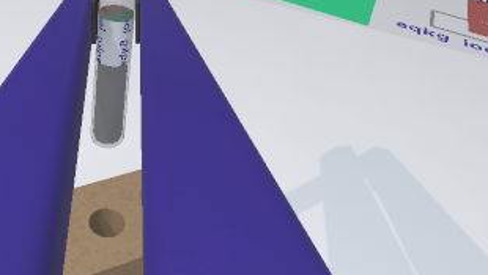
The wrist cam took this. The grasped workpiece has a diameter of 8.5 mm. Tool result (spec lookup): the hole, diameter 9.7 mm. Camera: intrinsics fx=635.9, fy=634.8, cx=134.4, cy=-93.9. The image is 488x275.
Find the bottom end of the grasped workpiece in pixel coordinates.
[107, 138]

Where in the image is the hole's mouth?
[106, 222]

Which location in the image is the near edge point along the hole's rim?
[105, 237]

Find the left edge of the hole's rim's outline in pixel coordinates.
[88, 220]

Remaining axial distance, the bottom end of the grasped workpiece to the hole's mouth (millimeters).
29.4 mm

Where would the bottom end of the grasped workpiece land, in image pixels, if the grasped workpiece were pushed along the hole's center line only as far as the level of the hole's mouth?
[97, 228]

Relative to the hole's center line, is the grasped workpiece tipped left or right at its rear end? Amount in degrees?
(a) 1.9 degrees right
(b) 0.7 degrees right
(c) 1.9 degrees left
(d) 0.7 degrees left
c

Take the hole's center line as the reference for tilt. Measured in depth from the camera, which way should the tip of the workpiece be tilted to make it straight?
Away from the camera

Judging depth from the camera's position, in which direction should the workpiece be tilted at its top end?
Toward the camera's position

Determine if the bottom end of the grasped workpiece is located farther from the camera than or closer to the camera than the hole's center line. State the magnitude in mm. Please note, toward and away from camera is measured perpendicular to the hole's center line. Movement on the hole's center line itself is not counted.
closer, 2.3 mm

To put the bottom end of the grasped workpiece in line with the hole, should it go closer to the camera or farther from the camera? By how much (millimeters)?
farther, 2.3 mm
